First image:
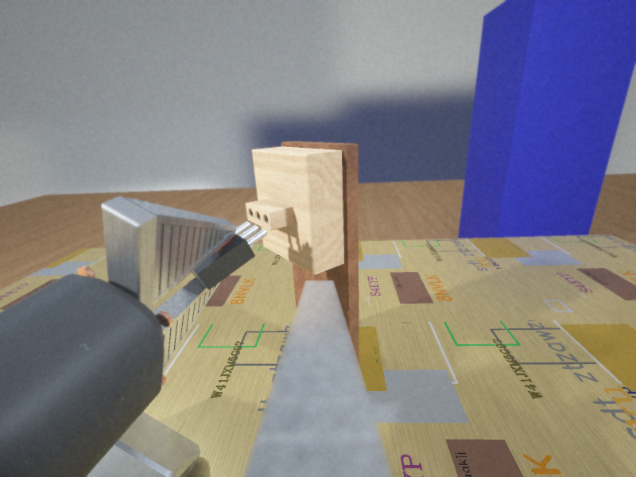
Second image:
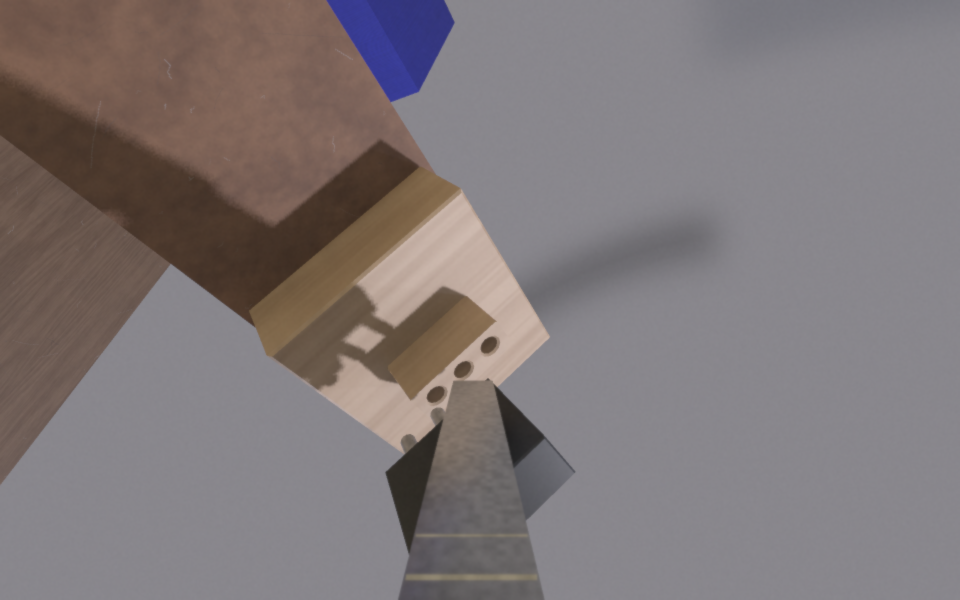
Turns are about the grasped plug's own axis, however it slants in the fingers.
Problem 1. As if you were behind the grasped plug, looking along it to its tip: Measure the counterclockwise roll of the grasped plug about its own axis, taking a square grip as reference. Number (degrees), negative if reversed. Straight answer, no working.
29
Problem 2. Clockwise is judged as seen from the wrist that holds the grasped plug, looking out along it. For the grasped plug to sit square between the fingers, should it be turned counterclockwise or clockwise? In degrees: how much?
29° clockwise
